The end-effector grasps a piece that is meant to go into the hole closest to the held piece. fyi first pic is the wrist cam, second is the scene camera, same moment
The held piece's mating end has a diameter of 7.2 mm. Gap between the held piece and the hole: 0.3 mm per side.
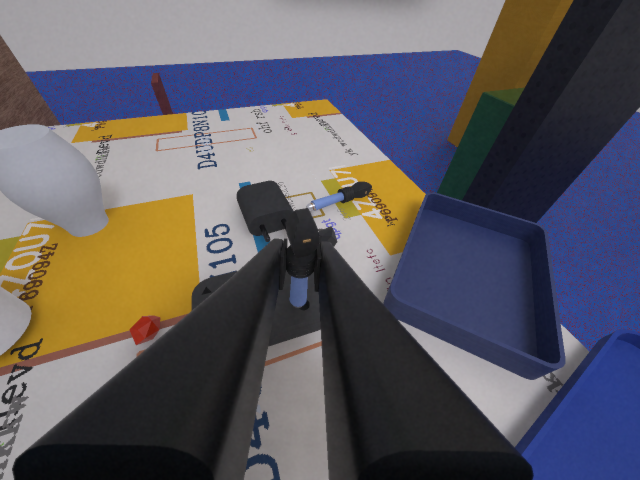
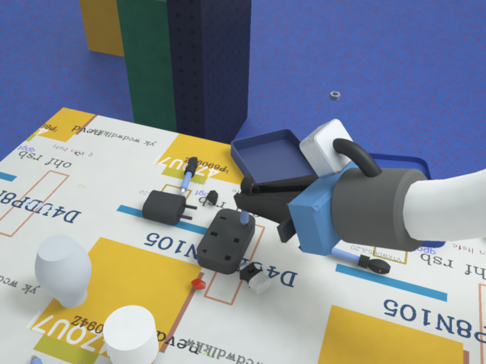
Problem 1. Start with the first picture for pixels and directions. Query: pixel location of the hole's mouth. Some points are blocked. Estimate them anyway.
(303, 304)

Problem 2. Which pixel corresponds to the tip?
(297, 304)

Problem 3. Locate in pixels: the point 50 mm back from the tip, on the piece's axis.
(301, 252)

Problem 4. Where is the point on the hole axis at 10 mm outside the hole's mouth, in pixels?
(303, 296)

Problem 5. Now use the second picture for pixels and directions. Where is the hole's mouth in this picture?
(244, 224)

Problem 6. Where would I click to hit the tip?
(244, 224)

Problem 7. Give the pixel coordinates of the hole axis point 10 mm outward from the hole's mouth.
(244, 218)

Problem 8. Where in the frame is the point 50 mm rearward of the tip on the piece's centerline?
(246, 193)

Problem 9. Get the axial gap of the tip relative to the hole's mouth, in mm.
3.2 mm

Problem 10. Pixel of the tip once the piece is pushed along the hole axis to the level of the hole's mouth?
(243, 226)

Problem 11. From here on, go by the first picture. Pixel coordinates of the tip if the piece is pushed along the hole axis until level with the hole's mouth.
(297, 307)

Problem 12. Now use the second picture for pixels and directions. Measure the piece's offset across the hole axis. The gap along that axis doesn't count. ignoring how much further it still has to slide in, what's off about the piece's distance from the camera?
it's too close

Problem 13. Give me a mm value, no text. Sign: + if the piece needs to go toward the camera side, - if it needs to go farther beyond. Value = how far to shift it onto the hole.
-3.9

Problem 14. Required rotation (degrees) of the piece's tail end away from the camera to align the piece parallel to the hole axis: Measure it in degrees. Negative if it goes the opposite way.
-2

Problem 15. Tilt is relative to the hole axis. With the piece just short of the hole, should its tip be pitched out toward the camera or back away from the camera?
Back away from the camera

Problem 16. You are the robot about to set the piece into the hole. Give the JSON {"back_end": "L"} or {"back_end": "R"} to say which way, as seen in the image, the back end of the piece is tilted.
{"back_end": "R"}

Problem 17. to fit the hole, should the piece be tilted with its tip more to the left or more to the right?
right
